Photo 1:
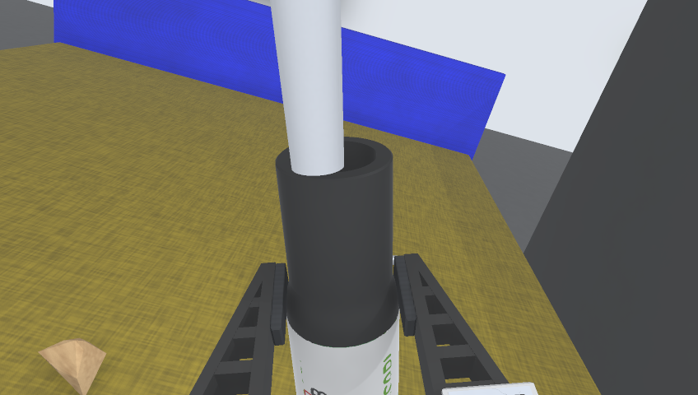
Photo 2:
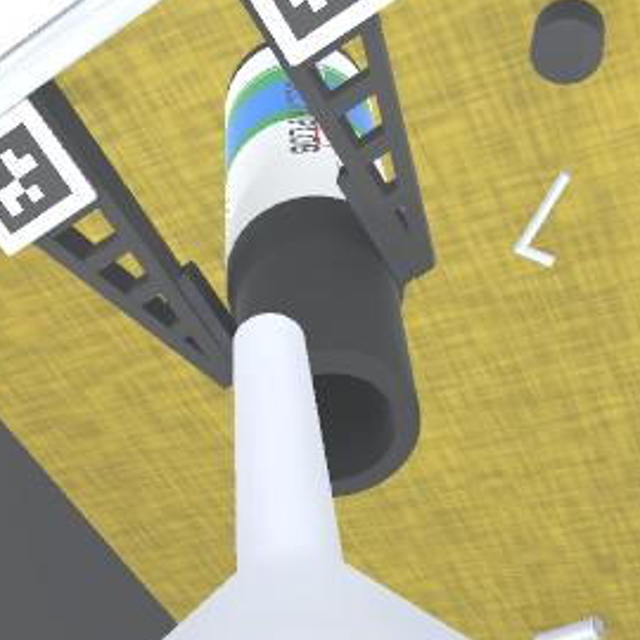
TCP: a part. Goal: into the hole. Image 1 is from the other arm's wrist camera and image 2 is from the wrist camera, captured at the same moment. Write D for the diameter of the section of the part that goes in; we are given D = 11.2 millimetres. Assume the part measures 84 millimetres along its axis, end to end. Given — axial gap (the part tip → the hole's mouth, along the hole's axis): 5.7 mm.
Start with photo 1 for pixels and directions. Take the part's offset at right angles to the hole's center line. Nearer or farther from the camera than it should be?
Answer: nearer
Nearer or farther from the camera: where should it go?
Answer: farther
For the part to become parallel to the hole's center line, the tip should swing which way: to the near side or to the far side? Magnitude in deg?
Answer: 3° to the far side
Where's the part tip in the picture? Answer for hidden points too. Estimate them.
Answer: (318, 166)
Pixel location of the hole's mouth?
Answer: (334, 155)
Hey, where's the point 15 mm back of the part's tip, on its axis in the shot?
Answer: (311, 76)
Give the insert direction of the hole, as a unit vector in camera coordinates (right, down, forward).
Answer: [0.04, 0.90, 0.44]
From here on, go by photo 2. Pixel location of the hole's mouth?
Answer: (329, 428)
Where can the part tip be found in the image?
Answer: (269, 343)
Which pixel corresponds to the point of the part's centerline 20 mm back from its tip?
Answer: (278, 445)
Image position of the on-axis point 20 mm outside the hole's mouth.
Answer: (339, 523)
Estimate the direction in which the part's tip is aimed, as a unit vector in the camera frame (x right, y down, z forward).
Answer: [-0.08, -0.69, 0.72]
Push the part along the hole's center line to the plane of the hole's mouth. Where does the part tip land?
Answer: (268, 319)
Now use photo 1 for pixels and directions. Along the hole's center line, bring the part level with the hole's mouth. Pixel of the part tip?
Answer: (320, 196)
